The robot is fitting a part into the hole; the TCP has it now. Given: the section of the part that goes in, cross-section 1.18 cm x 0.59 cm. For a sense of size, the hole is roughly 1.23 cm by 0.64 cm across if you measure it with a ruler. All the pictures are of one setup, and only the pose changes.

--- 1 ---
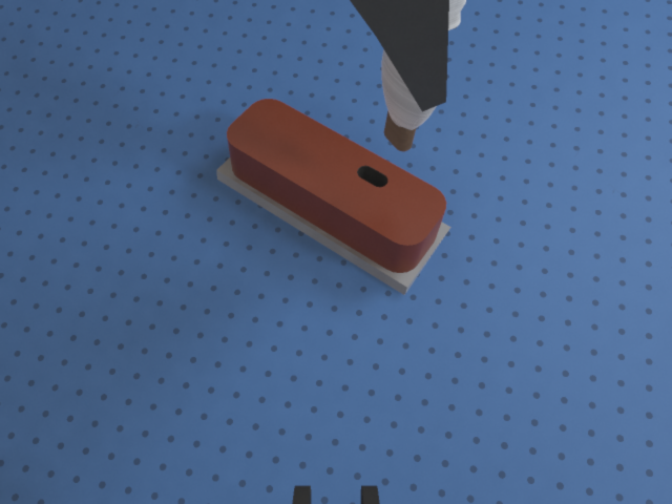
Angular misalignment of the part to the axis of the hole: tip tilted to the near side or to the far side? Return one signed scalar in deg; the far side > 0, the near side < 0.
-2

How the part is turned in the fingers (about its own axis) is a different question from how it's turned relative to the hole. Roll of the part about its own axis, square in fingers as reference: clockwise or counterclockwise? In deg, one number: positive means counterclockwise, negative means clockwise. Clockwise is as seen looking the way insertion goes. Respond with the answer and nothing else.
21

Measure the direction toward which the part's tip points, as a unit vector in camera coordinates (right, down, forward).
[-0.07, 0.54, 0.84]

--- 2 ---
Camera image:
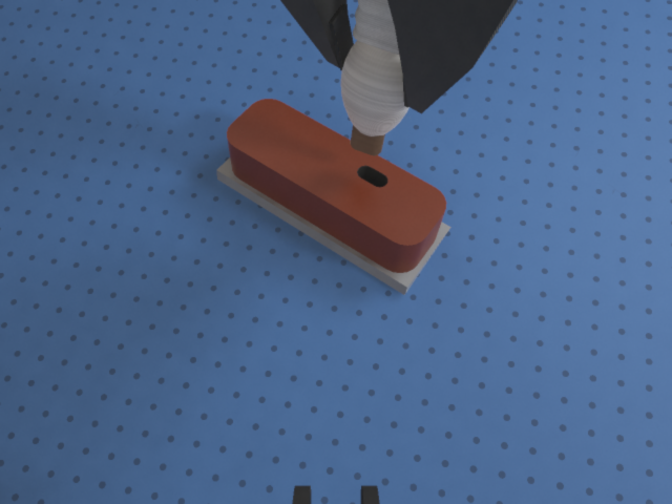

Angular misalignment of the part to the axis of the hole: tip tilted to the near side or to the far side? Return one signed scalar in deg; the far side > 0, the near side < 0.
0

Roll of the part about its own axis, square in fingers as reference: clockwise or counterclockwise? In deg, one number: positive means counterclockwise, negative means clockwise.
13

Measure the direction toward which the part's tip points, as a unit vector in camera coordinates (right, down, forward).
[-0.08, 0.50, 0.86]

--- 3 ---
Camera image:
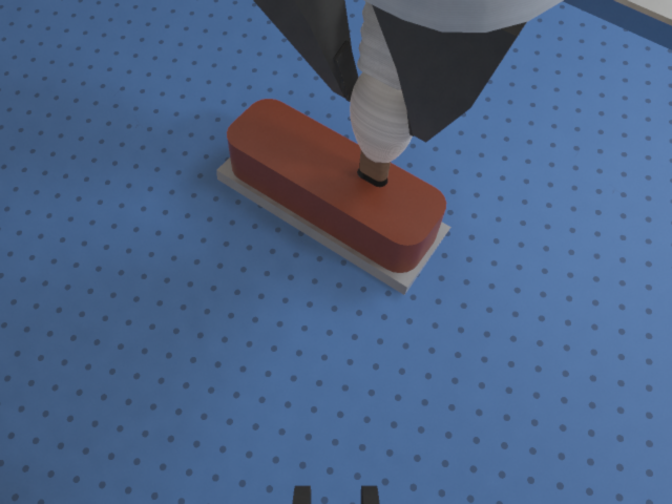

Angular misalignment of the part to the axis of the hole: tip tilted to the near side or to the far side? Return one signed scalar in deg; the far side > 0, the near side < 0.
0

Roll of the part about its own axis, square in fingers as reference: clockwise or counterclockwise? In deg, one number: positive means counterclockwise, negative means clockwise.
0

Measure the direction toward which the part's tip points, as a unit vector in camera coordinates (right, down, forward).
[-0.05, 0.51, 0.86]

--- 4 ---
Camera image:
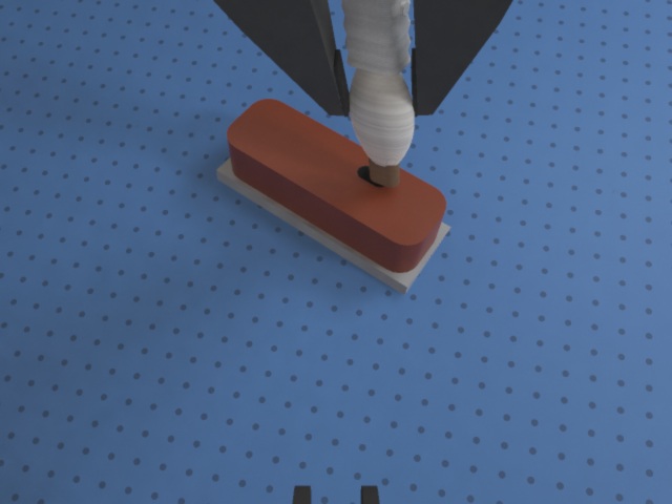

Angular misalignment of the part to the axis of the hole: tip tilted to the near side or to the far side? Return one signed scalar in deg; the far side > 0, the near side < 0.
-8

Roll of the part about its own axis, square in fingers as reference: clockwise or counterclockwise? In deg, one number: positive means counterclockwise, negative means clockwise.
-26

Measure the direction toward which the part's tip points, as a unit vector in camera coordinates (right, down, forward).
[0.10, 0.65, 0.76]

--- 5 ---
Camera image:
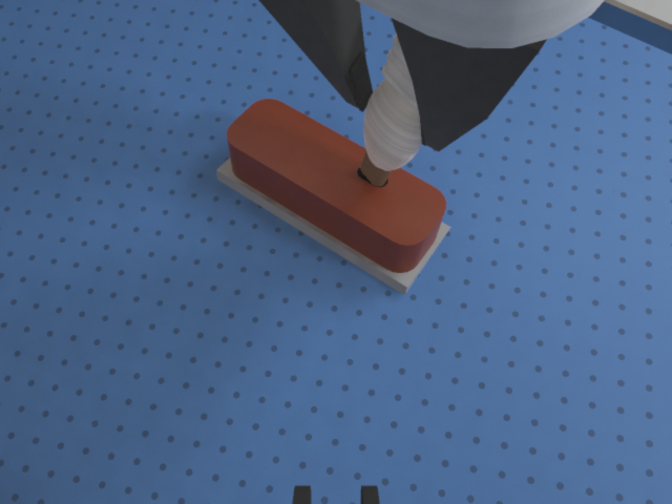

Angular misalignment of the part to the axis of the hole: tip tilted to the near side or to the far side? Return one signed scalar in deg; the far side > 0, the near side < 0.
2

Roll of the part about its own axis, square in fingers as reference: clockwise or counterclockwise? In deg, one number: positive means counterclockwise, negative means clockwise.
-16

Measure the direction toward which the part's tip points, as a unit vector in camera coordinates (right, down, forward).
[-0.19, 0.45, 0.87]

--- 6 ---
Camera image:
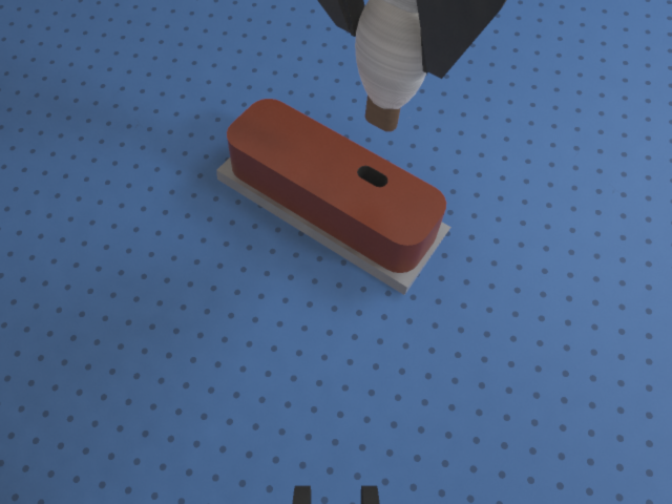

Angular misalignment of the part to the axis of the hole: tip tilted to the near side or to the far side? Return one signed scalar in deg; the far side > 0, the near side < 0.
0

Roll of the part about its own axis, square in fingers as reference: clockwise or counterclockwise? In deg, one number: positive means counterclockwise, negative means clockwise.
0

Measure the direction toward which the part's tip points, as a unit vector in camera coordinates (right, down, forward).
[-0.04, 0.51, 0.86]
